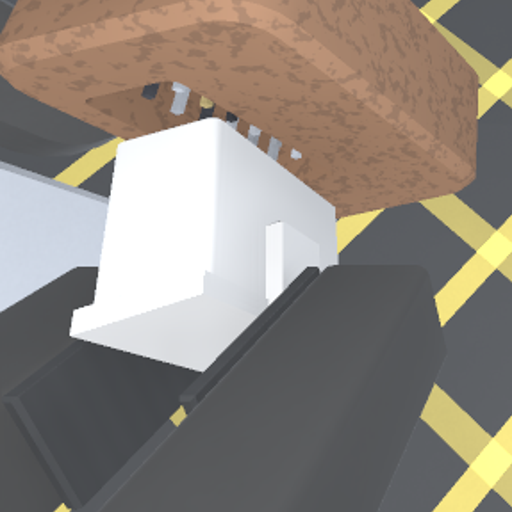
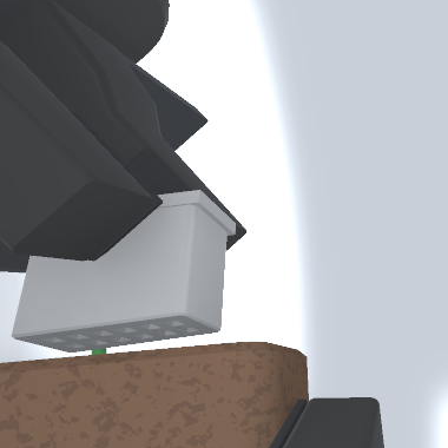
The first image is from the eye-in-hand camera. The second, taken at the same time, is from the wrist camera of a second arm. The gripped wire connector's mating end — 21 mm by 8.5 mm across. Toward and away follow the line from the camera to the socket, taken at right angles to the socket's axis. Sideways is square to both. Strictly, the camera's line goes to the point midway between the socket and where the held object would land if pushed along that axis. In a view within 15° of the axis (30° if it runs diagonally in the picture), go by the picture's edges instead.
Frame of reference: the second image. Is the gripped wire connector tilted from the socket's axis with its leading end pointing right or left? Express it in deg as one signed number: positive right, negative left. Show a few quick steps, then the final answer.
Leading end at [123, 335]
10 mm back along its center line: [133, 266]
If it were straight, that would be at [125, 261]
The difference has a component of 8.7 px right
At about 9.47 px/mm, that's 8.7 / 9.47 = 0.9 mm
Its rear end leans asin(0.9 / 10) = 5° that way, so its leading end points left
Answer: -5
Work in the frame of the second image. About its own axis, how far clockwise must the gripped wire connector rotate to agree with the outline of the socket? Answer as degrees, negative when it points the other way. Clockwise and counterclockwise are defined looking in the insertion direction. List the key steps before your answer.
Across its leading end, its midline runs from [40, 346] to [205, 323]
Matched to the socket, that would run from [29, 343] to [211, 327]
So it's rolled about 8° clockwise
Answer: -8
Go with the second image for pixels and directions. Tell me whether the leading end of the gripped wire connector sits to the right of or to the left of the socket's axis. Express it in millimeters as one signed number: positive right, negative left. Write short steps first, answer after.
Leading end at [123, 335], socket at [99, 360]
Gap along the axis ≈ 3.0 mm
Pushed straight in, it lands at [123, 358]
Its miss has a component of 23.9 px right
Scale that way ≈ 10.24 px/mm
Offset = 23.9 / 10.24 = 2.3 mm
Answer: 2.3
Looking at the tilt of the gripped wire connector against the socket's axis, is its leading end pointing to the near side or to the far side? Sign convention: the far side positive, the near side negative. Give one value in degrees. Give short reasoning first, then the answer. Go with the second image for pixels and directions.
Leading end at [123, 335]
10 mm back along its center line: [133, 266]
If it were straight, that would be at [125, 261]
The difference has a component of 3.2 px to the far side
At about 1.86 px/mm, that's 3.2 / 1.86 = 1.7 mm
Its rear end leans asin(1.7 / 10) = 10° that way, so its leading end points to the near side
Answer: -10
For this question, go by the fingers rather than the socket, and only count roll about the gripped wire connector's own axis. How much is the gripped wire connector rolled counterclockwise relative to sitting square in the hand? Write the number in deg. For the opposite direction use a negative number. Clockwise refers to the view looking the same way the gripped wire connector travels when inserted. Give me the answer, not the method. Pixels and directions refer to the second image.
0
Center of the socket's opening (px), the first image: [226, 142]
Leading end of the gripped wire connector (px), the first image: [241, 179]
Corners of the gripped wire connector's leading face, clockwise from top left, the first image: [112, 141], [216, 113], [338, 207], [261, 231]
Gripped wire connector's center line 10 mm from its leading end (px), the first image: [238, 267]
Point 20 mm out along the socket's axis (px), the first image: [175, 344]
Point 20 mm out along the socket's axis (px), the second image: [103, 212]
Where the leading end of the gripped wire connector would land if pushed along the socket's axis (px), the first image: [247, 153]
